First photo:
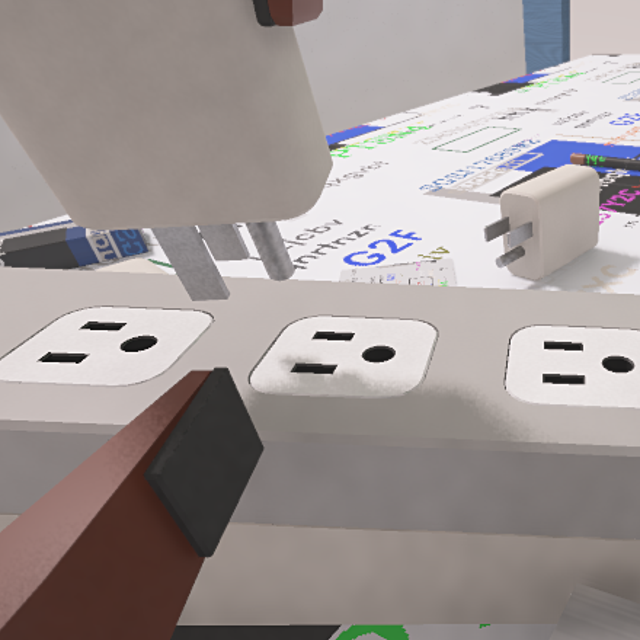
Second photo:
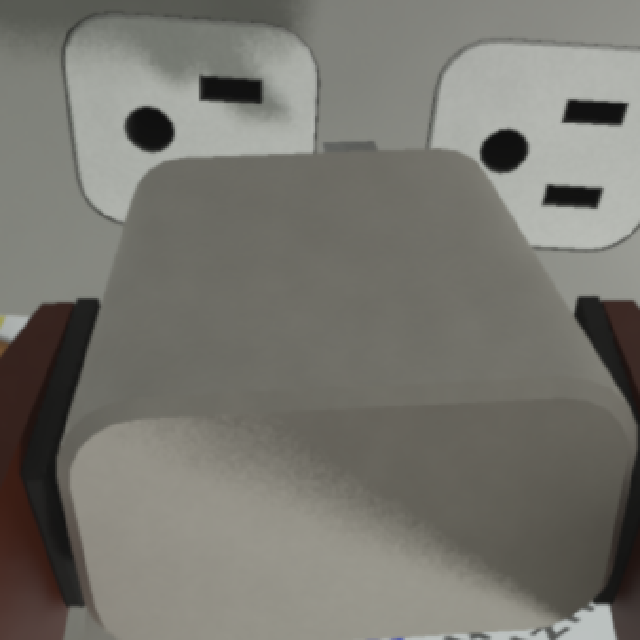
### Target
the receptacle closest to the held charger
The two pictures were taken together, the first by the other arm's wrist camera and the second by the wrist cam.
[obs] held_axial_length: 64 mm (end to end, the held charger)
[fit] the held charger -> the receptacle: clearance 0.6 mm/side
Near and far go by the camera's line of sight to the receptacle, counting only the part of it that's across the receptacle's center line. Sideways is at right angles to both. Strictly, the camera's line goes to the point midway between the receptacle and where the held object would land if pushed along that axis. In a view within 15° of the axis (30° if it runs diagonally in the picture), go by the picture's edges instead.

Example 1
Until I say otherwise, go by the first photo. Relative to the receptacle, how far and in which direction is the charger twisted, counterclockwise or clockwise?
It's twisted 4° counterclockwise.
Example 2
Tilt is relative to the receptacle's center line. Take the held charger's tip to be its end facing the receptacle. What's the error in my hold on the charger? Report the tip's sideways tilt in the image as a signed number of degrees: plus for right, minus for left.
8°
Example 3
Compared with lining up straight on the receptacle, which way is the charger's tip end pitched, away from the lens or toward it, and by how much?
Away from the lens, 8°
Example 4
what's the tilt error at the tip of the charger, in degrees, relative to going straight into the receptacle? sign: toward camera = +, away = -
-8°
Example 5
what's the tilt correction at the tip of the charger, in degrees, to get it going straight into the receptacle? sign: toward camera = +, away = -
+8°
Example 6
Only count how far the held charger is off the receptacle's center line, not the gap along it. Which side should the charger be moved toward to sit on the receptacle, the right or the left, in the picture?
right
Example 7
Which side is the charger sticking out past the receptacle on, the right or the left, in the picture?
left
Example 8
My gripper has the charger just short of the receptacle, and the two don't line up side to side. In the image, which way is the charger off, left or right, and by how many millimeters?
Left, 14 mm
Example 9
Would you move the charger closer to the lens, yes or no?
Yes
